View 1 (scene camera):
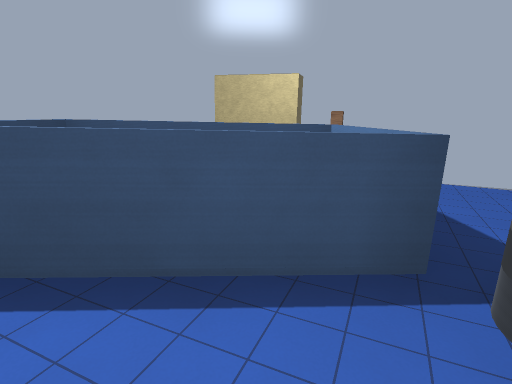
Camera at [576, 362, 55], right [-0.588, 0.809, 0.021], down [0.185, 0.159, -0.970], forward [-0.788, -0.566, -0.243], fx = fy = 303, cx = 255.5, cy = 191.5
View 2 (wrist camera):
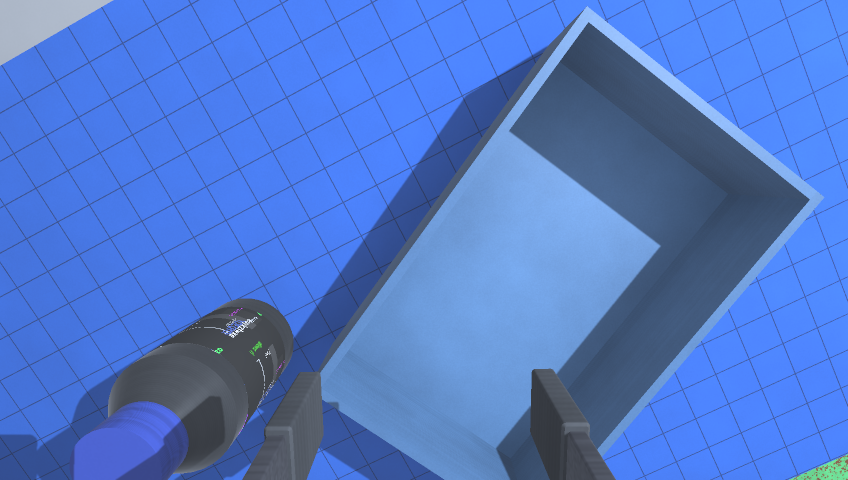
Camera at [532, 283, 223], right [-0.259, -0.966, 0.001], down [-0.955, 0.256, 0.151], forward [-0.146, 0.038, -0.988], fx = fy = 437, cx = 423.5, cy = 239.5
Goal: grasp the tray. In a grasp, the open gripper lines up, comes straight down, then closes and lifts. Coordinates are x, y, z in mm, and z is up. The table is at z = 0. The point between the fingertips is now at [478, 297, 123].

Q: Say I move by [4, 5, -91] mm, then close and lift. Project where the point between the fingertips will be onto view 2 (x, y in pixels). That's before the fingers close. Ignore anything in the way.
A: [411, 293]

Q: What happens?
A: It's held firmly, and lifts cleanly.

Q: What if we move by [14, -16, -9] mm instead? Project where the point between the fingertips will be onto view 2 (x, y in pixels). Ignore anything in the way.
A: [470, 320]

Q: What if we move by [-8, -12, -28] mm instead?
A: [469, 369]

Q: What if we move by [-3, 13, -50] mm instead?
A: [392, 346]

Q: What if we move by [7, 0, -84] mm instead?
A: [421, 287]
